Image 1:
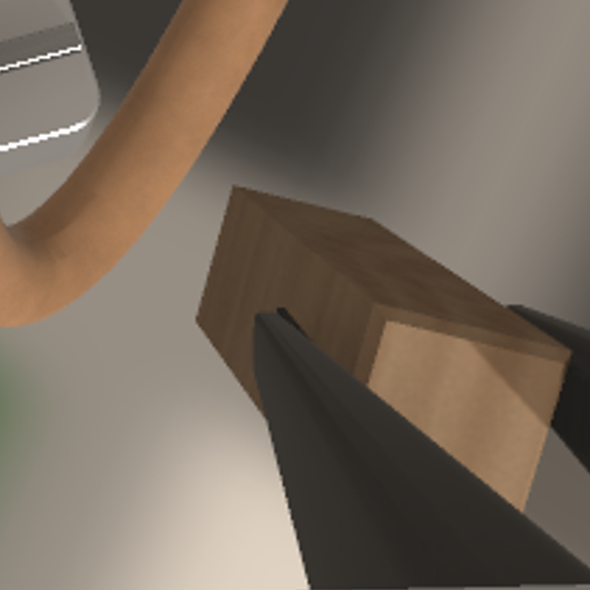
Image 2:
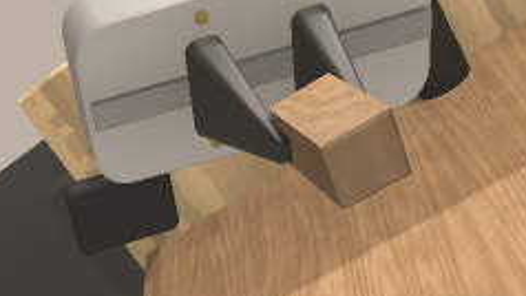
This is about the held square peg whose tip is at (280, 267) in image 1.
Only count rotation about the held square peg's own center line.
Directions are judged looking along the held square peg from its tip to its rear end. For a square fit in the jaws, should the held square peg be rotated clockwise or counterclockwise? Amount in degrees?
clockwise, 15°
